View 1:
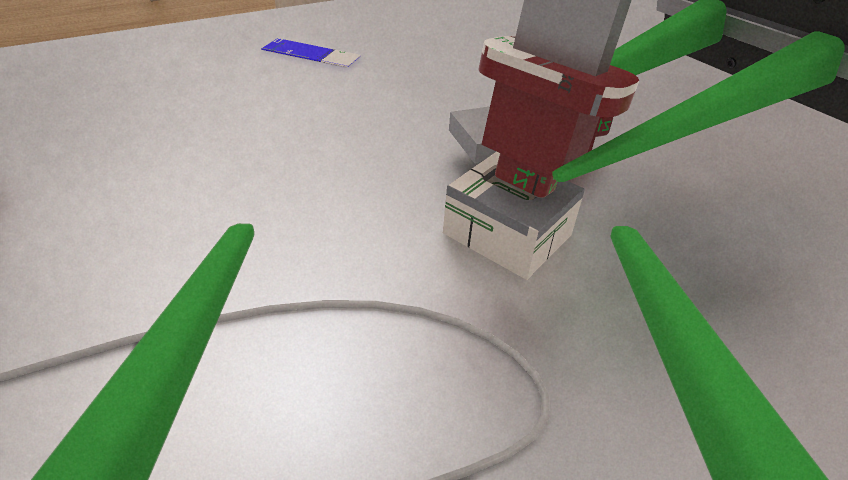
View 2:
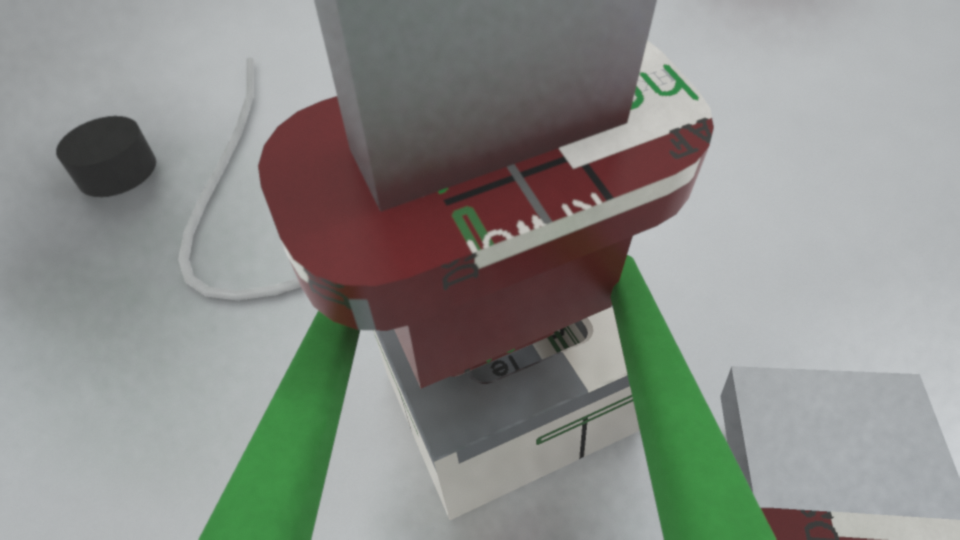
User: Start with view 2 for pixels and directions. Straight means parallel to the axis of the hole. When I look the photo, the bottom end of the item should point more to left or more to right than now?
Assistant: right

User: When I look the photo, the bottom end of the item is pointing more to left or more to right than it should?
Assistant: left

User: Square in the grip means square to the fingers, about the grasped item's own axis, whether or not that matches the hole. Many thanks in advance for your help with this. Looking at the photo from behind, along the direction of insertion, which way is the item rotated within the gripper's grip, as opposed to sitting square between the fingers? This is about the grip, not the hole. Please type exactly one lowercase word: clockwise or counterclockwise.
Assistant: counterclockwise

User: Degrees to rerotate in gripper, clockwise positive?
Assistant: +26°

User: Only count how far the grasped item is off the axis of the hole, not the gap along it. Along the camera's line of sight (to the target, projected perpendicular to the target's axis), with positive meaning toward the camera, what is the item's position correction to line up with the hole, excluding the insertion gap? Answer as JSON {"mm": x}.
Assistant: {"mm": -0.8}

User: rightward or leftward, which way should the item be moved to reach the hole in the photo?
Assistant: rightward

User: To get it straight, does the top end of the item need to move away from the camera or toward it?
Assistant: Away

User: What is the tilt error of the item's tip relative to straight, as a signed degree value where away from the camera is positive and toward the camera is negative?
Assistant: +8°
